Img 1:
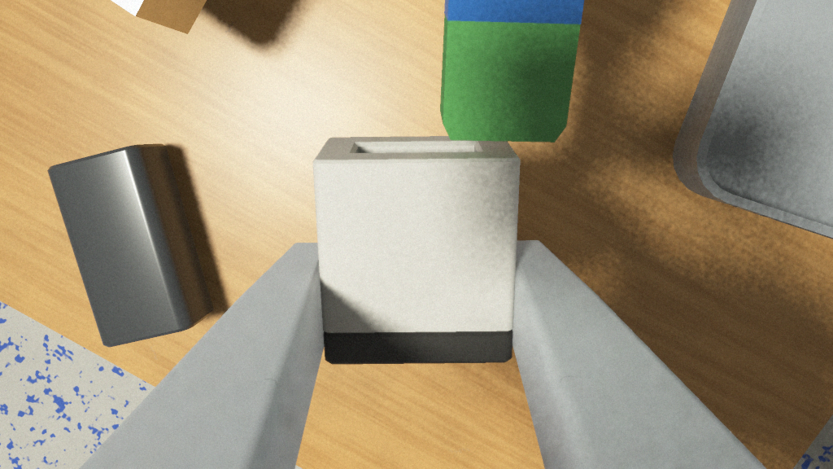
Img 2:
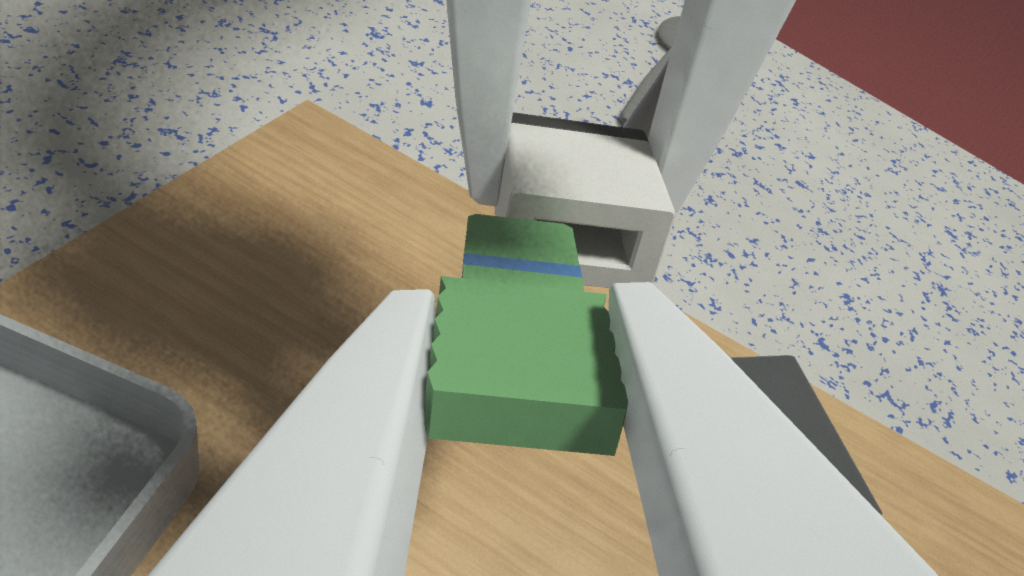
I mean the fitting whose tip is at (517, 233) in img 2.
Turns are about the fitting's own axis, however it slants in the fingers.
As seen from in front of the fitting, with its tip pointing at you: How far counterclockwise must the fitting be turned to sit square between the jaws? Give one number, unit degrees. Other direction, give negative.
-9.5

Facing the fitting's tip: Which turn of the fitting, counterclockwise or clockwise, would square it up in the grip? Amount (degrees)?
Clockwise, 9.5 deg
